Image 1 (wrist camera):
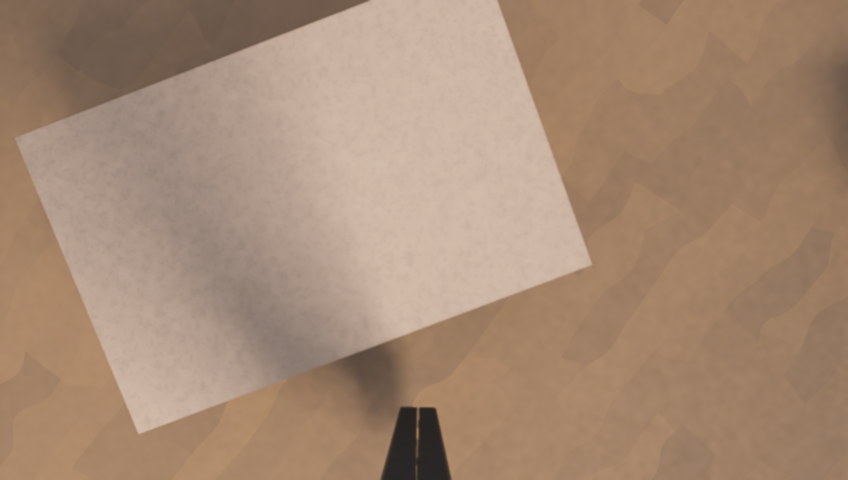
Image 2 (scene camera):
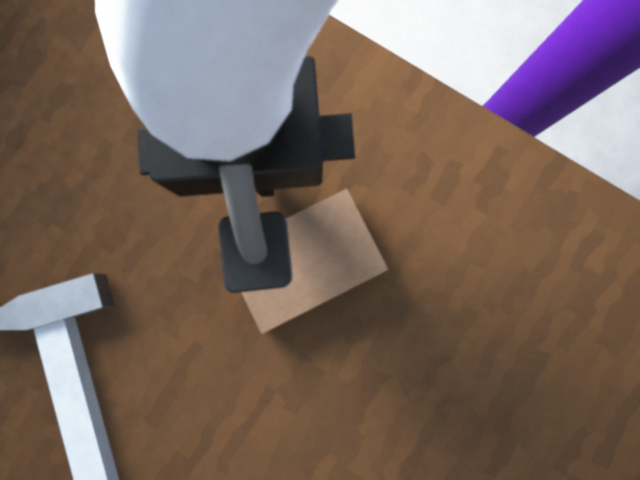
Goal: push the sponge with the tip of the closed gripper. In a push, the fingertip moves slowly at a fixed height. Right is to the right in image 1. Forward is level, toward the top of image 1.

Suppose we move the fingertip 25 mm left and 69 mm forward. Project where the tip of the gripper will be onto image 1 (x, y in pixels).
(315, 173)

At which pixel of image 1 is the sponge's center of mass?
(323, 205)

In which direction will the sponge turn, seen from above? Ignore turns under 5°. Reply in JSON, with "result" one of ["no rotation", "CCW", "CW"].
{"result": "no rotation"}
